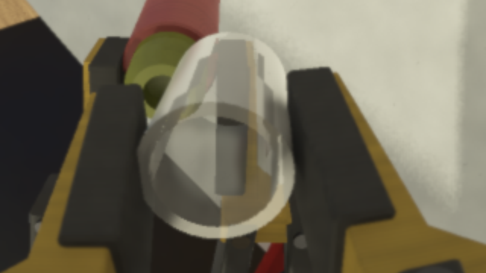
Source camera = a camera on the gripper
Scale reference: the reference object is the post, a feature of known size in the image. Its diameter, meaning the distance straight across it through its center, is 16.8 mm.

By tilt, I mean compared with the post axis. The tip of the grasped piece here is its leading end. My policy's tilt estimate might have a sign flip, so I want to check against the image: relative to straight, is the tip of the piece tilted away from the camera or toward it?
The tip is tilted away from the camera.

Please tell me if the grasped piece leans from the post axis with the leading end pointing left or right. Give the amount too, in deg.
5° right

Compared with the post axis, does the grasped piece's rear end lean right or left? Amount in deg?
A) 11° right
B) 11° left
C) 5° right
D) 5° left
D

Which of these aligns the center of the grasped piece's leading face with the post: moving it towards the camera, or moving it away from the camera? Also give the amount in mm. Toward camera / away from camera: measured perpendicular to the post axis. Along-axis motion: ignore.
6 mm away

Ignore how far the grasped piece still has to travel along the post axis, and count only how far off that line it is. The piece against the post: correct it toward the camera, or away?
away

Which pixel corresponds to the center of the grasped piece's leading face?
[230, 85]

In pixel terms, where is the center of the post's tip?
[163, 93]

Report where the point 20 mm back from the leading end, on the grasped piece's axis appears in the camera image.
[222, 128]

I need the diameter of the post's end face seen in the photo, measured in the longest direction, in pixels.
65

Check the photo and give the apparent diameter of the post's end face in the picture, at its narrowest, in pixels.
56

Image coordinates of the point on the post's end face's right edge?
[196, 97]

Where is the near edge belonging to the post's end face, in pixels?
[166, 64]

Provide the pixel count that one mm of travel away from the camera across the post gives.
4.4

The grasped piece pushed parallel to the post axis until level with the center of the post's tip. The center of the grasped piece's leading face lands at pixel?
[230, 76]
